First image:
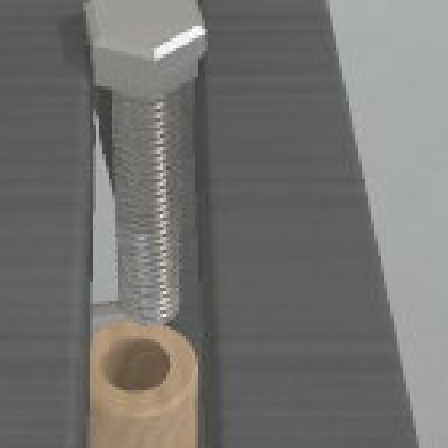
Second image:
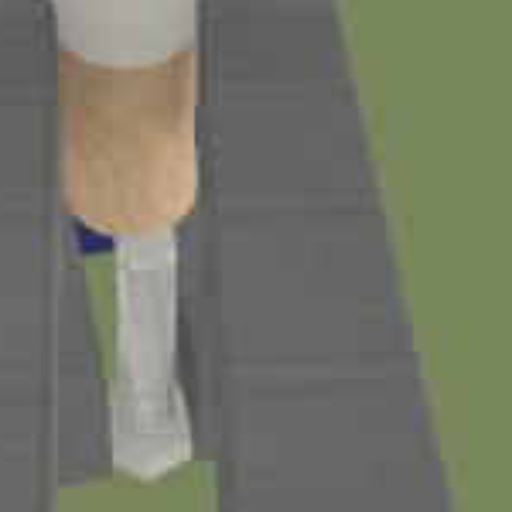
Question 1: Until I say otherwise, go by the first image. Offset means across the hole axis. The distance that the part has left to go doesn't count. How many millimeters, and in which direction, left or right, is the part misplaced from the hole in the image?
1 mm, right
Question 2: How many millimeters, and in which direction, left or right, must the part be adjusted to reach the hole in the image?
1 mm, left
